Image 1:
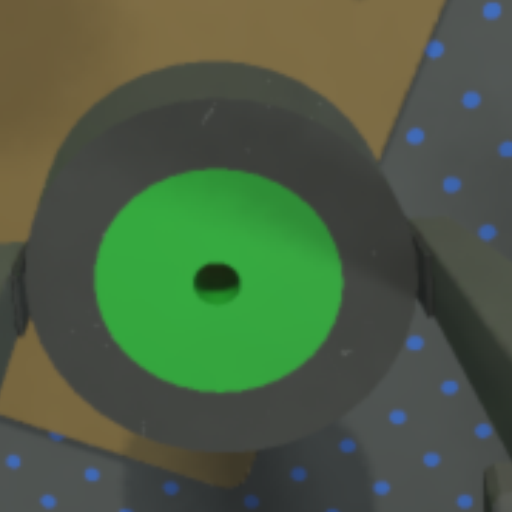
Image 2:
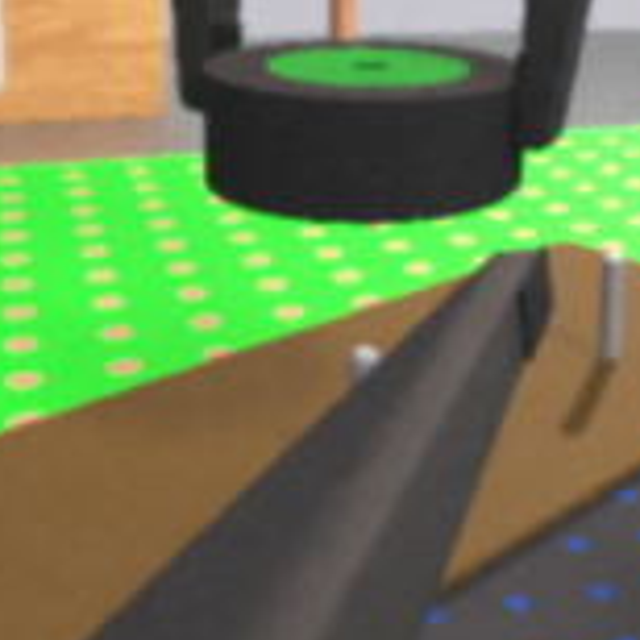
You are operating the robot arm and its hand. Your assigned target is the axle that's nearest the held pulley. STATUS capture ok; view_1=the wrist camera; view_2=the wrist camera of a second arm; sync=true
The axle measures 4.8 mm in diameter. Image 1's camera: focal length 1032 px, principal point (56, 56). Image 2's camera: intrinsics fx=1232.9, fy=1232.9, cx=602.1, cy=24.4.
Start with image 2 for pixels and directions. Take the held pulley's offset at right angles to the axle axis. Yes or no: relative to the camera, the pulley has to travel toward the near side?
Yes
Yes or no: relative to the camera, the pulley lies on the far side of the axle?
Yes
